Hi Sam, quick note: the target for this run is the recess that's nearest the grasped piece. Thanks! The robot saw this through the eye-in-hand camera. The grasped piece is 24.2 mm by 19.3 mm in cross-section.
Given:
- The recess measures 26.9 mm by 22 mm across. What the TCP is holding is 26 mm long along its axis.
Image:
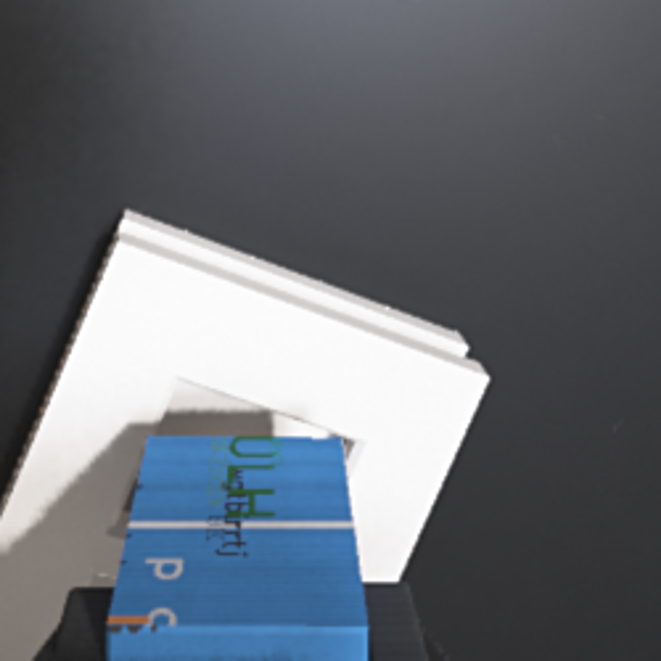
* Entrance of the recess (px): [237, 487]
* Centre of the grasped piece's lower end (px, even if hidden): [245, 503]
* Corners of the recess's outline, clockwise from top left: [178, 384], [357, 445], [295, 585], [115, 529]
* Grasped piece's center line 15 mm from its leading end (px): [241, 609]
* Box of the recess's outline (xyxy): [115, 384, 357, 585]
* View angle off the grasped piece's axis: 41 degrees
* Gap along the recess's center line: 8.7 mm
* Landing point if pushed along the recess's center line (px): [240, 458]
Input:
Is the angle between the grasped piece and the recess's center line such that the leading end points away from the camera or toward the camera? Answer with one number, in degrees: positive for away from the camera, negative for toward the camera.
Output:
-3
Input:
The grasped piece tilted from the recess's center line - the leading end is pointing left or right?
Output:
Right
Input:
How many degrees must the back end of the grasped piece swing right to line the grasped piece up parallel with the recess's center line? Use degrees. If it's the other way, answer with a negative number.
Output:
6
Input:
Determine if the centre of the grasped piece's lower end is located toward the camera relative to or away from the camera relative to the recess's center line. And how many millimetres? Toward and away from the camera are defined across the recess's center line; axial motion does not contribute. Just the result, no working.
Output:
Toward, 4.1 mm
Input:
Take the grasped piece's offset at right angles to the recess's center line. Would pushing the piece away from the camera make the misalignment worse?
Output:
No
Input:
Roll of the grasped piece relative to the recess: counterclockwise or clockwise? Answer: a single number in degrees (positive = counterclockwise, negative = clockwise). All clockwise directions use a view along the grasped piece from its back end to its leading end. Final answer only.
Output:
23
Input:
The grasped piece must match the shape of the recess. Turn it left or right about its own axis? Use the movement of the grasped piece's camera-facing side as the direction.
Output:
Right
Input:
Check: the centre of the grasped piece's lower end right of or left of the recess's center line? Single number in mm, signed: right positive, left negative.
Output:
0.7
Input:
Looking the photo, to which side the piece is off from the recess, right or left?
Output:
Right
